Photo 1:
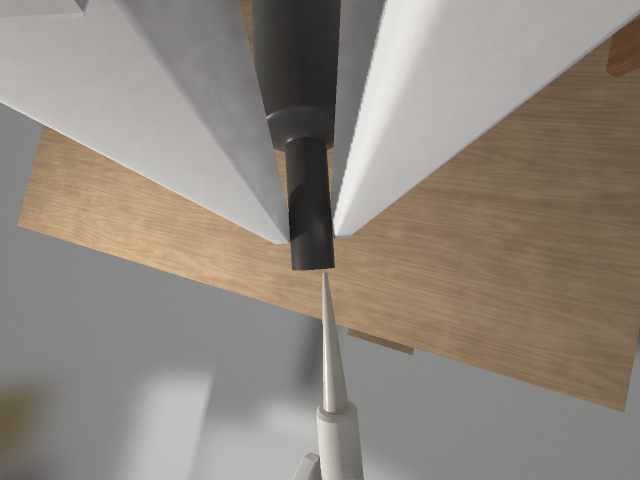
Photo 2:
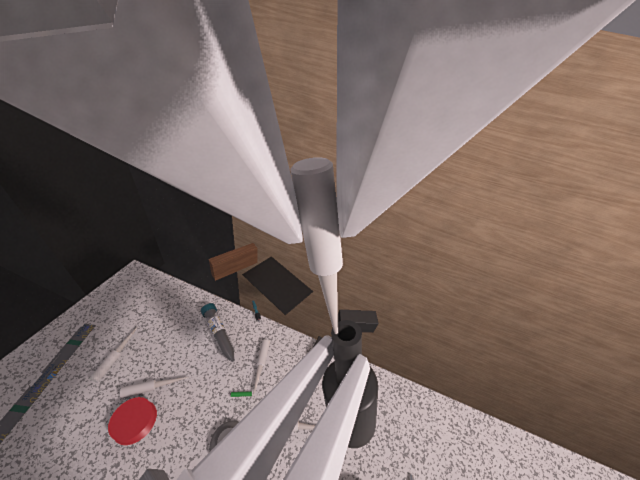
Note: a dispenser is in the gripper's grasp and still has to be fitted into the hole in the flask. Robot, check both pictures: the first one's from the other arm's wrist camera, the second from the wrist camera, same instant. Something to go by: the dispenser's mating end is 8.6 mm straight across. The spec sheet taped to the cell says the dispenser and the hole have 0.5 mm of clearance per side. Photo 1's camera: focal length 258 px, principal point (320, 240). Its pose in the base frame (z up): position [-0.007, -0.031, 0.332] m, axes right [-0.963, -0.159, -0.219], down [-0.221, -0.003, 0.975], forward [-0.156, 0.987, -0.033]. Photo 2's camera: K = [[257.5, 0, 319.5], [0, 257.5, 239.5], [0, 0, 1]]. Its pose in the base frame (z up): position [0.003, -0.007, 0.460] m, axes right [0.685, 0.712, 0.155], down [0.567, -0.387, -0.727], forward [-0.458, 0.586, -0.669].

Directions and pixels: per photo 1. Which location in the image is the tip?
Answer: (324, 272)
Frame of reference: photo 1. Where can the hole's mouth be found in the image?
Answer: (313, 269)
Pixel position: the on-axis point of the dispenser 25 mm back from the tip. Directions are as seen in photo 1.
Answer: (331, 346)
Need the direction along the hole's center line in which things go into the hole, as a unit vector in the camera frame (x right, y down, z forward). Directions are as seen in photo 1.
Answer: [-0.07, -0.99, 0.08]
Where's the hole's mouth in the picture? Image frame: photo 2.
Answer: (346, 332)
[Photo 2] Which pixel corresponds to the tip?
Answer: (336, 332)
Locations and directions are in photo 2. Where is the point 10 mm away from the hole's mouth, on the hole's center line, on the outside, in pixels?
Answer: (345, 320)
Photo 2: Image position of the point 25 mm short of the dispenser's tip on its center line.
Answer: (331, 298)
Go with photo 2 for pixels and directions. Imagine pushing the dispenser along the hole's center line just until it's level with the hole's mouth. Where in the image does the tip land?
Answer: (336, 334)
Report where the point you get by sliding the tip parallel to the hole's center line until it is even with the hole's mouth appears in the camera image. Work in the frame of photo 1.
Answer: (324, 268)
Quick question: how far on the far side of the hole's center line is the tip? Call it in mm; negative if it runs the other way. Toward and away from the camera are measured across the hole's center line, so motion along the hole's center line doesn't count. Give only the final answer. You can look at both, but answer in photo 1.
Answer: -3
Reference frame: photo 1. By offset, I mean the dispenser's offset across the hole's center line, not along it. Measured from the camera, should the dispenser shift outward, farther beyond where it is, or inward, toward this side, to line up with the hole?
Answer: Outward
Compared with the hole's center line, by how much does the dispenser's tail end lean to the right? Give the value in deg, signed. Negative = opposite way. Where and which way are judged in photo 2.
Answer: -2
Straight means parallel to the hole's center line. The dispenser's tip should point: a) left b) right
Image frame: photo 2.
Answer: a
